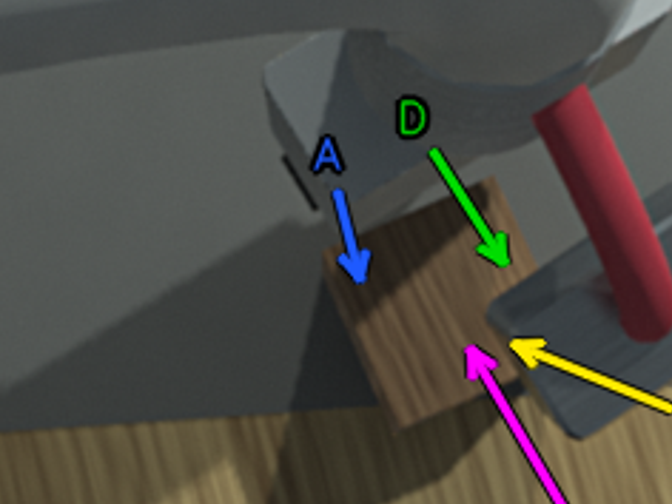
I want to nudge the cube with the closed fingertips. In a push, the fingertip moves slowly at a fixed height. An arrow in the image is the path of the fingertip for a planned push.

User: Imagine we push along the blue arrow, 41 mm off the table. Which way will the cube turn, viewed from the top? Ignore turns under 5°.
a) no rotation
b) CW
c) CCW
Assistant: c
